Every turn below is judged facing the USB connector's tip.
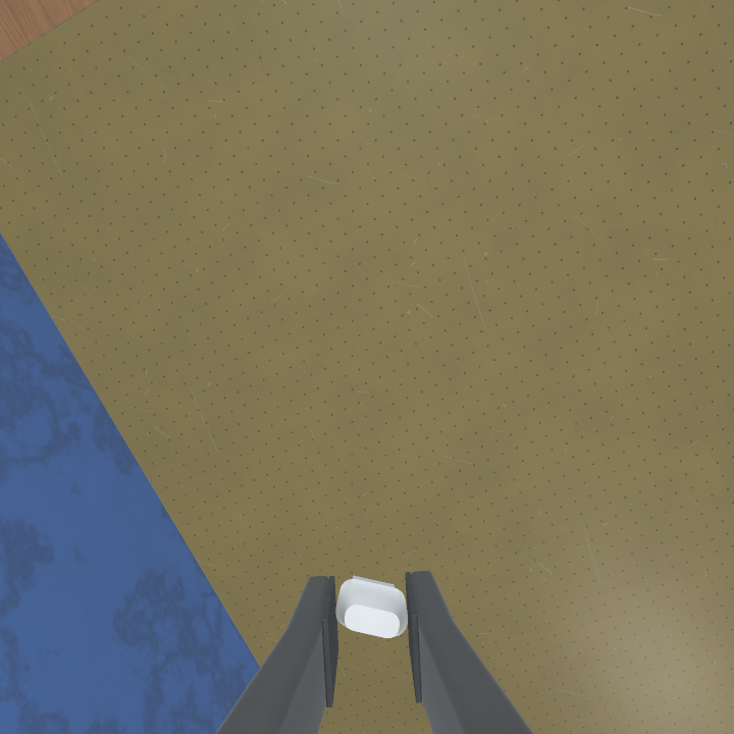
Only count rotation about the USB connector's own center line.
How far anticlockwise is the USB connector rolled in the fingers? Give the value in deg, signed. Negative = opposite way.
15.0

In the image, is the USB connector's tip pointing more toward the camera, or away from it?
Away

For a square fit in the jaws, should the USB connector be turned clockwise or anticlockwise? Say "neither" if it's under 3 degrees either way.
Clockwise
